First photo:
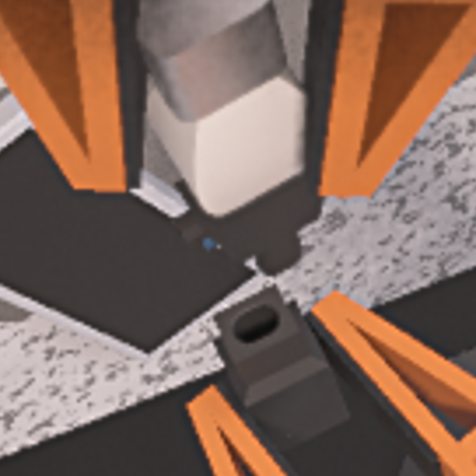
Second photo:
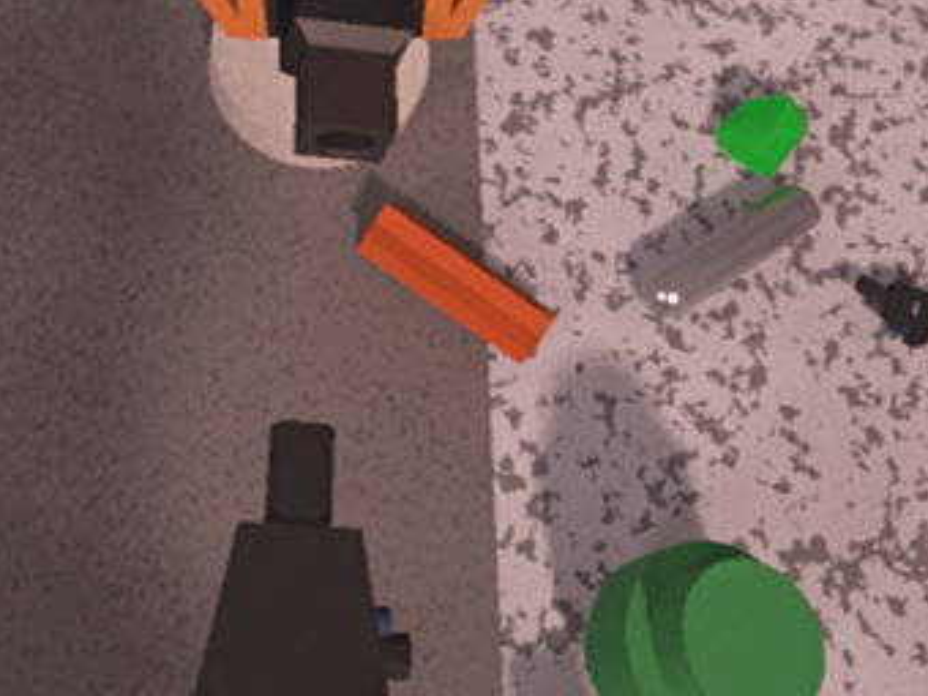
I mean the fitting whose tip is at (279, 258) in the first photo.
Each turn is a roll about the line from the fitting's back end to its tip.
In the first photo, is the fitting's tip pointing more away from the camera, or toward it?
Away

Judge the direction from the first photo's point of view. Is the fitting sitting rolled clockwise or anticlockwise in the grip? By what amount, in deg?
Anticlockwise, 30°
